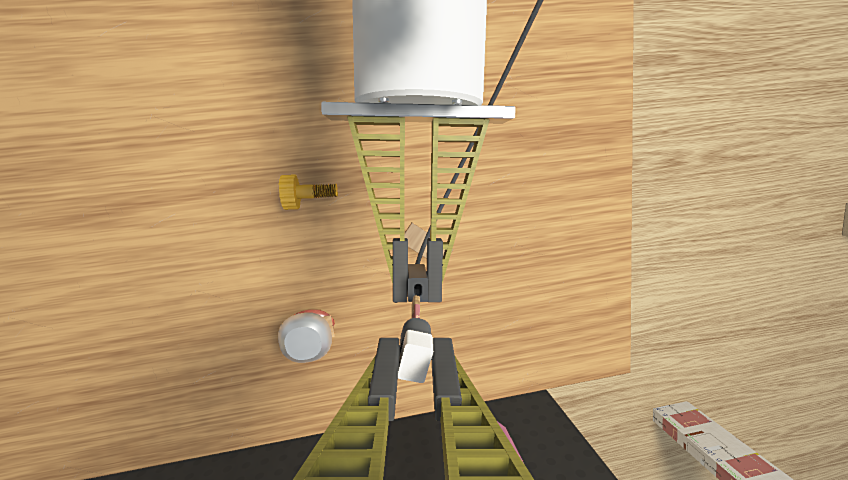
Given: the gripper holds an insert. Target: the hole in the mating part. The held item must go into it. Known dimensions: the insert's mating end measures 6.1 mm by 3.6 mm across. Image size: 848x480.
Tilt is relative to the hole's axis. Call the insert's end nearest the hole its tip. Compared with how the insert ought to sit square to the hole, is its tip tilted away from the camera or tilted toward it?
Toward it
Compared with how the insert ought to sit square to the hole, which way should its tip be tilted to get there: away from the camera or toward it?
Away from the camera
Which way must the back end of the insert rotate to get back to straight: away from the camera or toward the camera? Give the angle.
Toward the camera, 5°
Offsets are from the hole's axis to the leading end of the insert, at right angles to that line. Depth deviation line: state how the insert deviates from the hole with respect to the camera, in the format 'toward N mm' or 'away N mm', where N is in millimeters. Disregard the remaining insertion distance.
away 4.1 mm
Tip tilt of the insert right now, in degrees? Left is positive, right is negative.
-3°
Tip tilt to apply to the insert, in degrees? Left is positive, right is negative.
+3°
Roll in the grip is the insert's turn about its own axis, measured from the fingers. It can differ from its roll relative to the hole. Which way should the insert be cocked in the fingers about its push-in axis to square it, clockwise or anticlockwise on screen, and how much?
anticlockwise, 13°
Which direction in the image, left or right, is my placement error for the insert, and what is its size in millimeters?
Left, 1.8 mm
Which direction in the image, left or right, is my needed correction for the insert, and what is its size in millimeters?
Right, 1.8 mm
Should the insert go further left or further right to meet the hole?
right
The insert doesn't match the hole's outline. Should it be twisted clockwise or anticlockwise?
anticlockwise
